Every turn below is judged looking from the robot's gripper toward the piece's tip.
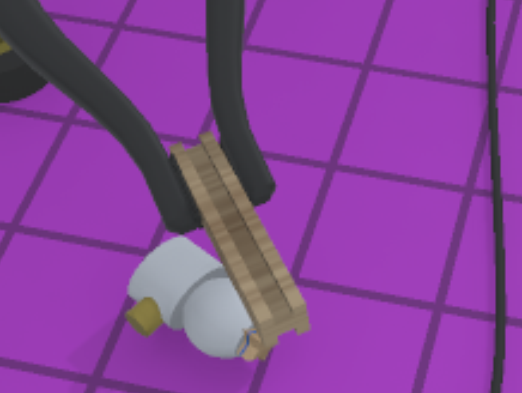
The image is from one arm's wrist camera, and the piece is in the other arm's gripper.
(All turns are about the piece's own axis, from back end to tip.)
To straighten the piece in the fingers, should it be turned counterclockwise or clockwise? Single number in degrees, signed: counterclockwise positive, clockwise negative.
0
